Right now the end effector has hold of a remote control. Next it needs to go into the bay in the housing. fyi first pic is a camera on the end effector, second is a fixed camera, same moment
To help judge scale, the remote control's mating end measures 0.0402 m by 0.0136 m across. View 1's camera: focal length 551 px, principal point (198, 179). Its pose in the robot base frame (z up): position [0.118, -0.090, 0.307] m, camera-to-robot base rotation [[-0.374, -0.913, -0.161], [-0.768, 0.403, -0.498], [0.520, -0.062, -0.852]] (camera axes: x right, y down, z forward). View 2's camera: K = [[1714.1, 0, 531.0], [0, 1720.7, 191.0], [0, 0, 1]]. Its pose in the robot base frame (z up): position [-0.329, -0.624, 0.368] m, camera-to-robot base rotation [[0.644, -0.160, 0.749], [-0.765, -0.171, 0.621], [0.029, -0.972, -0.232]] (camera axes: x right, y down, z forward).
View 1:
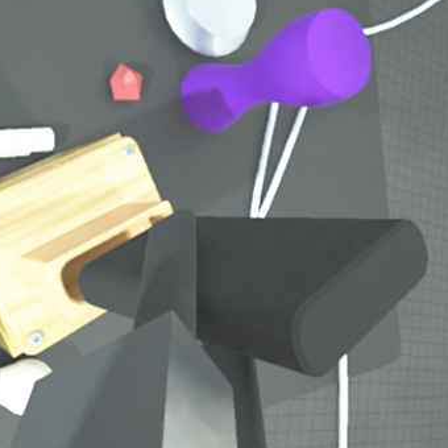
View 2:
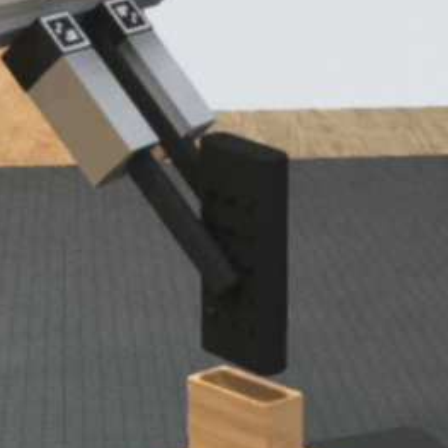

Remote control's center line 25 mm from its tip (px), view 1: (183, 265)
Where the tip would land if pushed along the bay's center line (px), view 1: (122, 256)
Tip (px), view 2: (243, 358)
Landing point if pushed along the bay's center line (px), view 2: (244, 385)
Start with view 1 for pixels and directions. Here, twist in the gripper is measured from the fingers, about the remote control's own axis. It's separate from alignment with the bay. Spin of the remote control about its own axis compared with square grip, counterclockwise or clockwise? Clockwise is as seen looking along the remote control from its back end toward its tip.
Clockwise
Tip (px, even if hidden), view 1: (136, 258)
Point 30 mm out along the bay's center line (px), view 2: (243, 309)
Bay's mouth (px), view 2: (244, 385)
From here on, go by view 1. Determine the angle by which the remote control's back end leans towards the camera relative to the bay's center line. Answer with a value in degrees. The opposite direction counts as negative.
-5
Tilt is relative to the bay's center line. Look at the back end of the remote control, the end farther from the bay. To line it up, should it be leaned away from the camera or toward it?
Toward it
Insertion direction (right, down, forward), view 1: [-0.52, 0.06, 0.85]
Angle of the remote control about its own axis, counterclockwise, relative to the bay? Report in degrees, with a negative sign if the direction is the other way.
0
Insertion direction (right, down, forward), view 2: [-0.03, 0.97, 0.23]
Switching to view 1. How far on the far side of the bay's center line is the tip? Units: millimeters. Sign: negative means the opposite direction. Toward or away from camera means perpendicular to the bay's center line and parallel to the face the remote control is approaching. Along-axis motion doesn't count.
0.0
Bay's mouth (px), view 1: (122, 256)
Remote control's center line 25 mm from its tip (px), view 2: (243, 297)
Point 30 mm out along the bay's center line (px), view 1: (167, 263)
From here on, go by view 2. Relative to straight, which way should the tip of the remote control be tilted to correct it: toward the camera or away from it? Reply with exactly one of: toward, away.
toward
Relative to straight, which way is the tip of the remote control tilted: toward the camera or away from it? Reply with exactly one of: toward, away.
away
